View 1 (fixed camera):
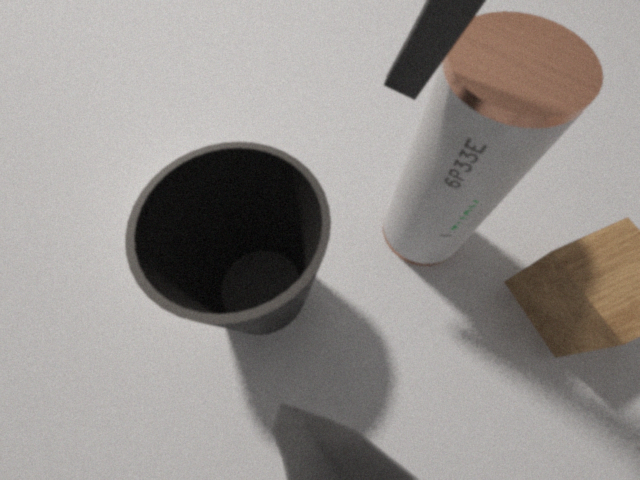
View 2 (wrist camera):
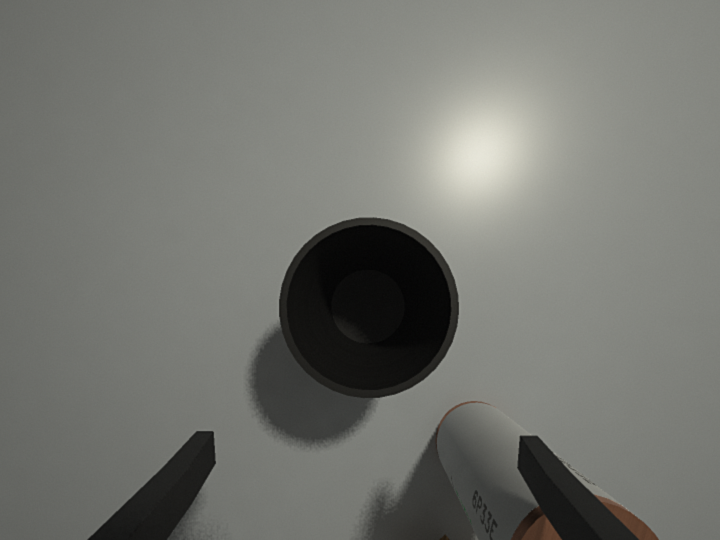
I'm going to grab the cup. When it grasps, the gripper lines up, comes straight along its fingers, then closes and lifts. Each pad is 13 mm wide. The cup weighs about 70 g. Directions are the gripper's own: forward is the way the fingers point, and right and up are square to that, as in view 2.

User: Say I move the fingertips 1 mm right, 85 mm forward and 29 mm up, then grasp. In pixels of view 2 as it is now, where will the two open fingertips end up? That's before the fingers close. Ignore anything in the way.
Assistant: (272, 307) and (464, 308)

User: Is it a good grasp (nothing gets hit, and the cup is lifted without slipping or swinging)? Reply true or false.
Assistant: true
